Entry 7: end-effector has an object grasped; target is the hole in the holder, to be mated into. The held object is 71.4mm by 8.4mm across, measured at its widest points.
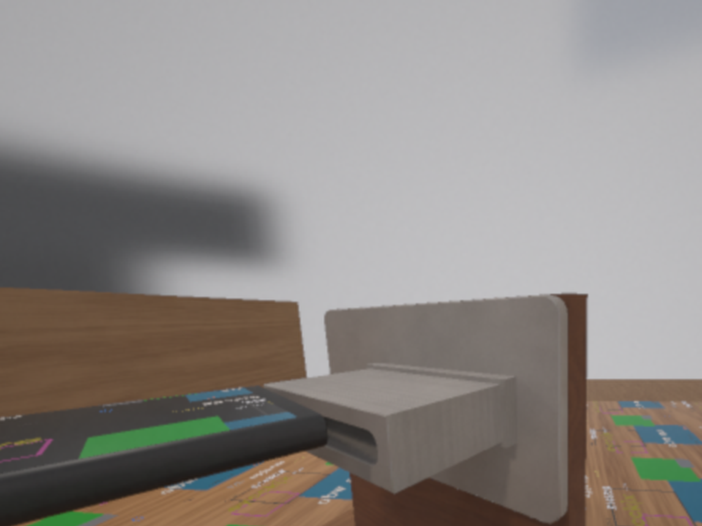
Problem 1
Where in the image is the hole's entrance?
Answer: (314, 428)
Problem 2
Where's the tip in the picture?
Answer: (285, 409)
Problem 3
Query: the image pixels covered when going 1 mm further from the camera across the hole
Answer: 1.3
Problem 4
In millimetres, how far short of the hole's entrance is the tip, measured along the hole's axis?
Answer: 8.2 mm
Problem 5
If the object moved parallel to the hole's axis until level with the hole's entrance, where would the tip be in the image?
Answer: (312, 404)
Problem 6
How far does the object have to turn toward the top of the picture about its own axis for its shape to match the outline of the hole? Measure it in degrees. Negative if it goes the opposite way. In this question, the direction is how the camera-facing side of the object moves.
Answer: 0
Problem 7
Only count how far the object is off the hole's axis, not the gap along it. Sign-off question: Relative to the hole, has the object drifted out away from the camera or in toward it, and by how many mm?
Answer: In toward the camera, 2.1 mm
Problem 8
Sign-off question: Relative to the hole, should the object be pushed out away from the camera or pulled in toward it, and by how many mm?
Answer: Out away from the camera, 2.1 mm
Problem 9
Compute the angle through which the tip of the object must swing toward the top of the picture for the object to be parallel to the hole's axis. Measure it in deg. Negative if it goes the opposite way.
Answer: +2
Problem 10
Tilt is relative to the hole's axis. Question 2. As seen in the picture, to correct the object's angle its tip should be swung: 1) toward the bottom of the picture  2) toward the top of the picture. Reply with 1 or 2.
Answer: 2
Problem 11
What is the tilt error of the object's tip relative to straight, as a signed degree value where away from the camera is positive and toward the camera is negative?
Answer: -6°
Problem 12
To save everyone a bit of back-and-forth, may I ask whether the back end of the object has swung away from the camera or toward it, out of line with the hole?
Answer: Away
